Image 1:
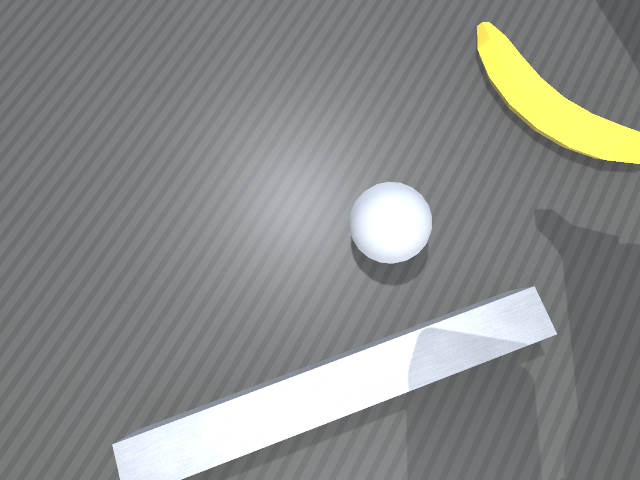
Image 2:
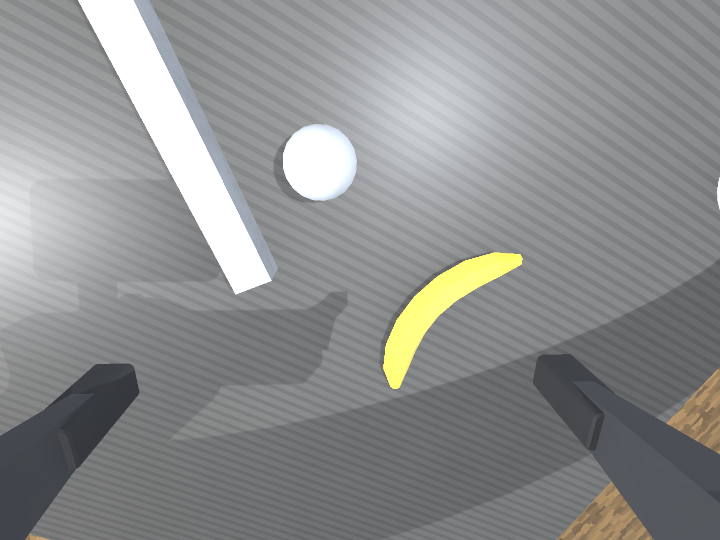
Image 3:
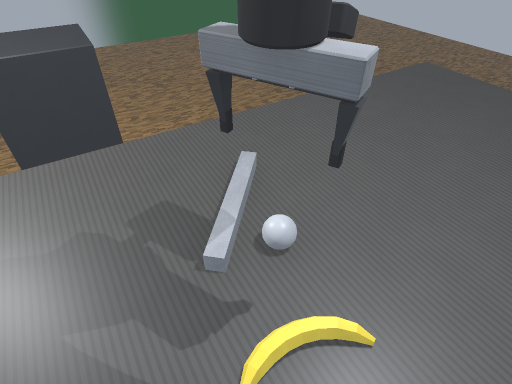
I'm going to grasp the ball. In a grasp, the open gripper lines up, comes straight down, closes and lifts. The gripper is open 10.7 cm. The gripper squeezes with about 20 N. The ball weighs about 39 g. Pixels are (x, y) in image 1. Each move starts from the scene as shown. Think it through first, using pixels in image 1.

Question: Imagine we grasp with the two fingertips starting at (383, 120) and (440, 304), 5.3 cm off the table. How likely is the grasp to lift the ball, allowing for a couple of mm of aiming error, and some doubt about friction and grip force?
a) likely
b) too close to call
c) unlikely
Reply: Way in: clear.
Between the pads: nothing. They close 0.4 cm short of it.
Answer: c

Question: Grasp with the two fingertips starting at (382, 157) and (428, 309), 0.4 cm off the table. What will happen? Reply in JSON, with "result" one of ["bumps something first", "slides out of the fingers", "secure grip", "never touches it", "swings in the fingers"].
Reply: Way in: a finger hits the solid steel bar at (440, 326).
Answer: {"result": "bumps something first"}

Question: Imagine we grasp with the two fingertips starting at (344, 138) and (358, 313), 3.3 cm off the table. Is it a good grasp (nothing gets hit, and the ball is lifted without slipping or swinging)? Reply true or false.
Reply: Way in: clear.
The fingers overlap it by 0.4 cm from their tips.
They meet a corner or a slope.
That's too steep for friction to hold.
Answer: false

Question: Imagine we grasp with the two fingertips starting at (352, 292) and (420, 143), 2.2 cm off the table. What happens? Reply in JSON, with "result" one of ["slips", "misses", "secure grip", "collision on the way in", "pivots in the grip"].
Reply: Way in: clear.
The fingers overlap it by 2.8 cm from their tips.
Width at the pads: 4.9 cm
Once gripped, the pads press on it head-on.
Weight: about 39 g
Center of mass: (390, 222), 0.3 cm horizontally from the middle of where it's gripped
The pads can hold that.
Answer: {"result": "secure grip"}

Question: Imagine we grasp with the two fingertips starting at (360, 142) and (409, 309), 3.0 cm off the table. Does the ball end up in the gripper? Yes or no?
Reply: Way in: clear.
The fingers overlap it by 2.0 cm from their tips.
Width at the pads: 4.7 cm
Once gripped, the pads press on it about 10° from head-on.
Weight: about 39 g
Center of mass: (390, 222), 0.5 cm horizontally from the middle of where it's gripped
The pads can hold that.
Answer: Yes
